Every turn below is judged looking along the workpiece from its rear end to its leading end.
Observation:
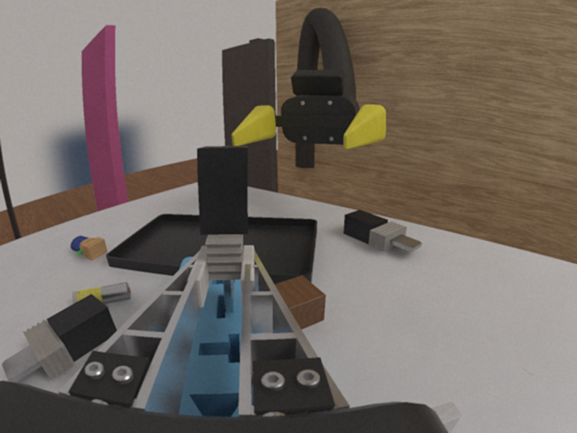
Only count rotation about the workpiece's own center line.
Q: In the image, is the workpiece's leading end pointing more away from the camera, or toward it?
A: Away
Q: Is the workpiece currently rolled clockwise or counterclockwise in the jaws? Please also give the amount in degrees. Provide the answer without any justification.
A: Counterclockwise, 1 degree
